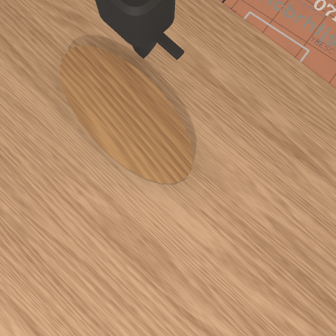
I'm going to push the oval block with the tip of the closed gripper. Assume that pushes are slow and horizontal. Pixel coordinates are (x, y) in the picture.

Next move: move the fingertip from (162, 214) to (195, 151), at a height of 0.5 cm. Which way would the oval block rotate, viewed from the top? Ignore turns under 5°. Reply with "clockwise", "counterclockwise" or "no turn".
counterclockwise
